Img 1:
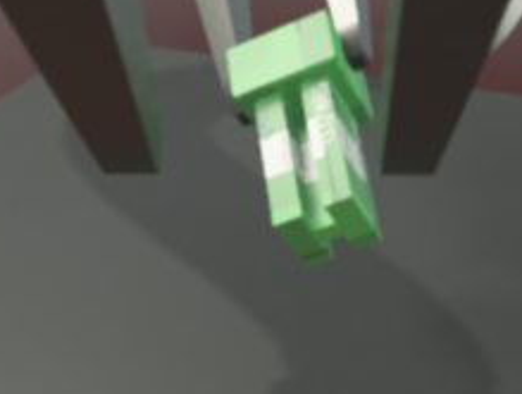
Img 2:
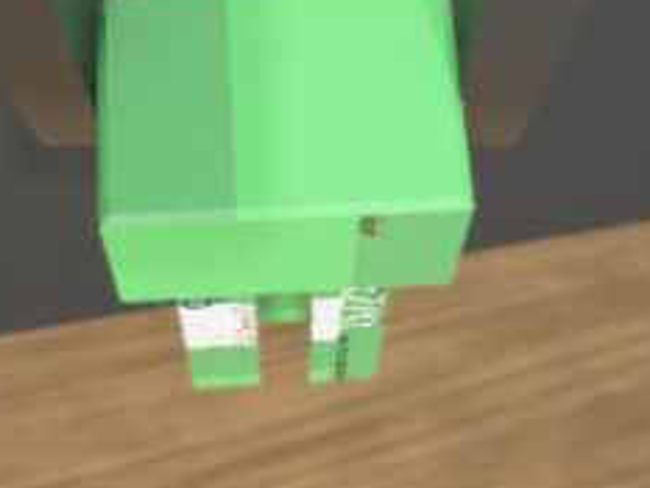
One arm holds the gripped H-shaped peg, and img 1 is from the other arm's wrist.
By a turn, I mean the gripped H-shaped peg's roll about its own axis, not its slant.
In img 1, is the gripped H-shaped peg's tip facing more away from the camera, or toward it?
toward
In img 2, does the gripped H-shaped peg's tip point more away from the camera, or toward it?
away
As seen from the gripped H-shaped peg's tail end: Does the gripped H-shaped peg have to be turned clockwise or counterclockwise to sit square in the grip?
clockwise
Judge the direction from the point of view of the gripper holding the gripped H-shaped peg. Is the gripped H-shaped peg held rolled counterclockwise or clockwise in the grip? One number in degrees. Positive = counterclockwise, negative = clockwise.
4
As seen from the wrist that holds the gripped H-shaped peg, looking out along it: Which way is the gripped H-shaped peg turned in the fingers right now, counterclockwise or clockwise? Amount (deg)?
4° counterclockwise
